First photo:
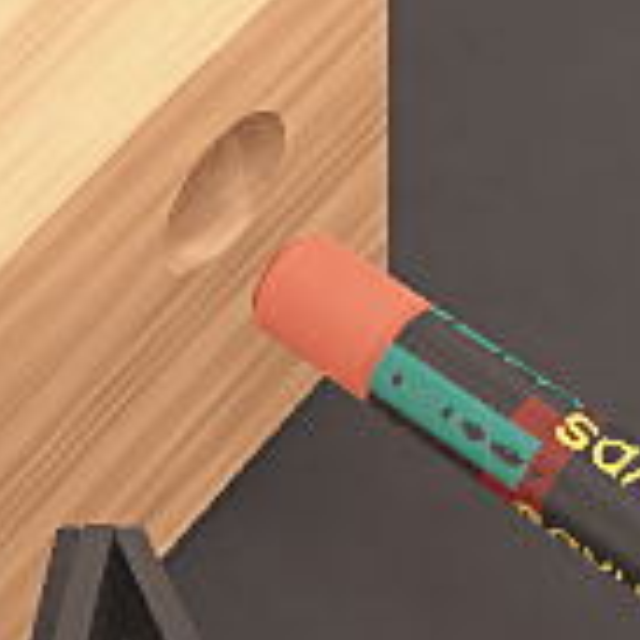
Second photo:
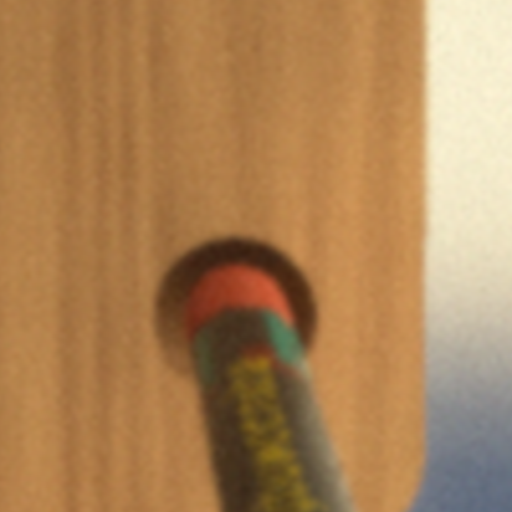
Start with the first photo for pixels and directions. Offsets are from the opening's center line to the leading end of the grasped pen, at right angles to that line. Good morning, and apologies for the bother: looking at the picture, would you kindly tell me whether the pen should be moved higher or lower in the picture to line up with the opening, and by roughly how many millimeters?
Higher, by 3.2 mm
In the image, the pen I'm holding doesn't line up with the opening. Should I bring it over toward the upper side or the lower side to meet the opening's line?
upper
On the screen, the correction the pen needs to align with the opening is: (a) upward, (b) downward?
(a) upward
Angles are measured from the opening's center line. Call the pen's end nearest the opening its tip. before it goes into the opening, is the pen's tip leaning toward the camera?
no
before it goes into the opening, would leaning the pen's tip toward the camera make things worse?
no
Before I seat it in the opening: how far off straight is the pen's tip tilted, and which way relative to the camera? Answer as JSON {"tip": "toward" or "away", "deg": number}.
{"tip": "away", "deg": 4}
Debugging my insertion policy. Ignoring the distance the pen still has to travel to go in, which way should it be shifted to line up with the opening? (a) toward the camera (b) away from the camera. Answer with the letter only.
b
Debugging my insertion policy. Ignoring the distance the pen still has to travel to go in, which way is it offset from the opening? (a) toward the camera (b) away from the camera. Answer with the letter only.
a
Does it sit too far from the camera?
No.
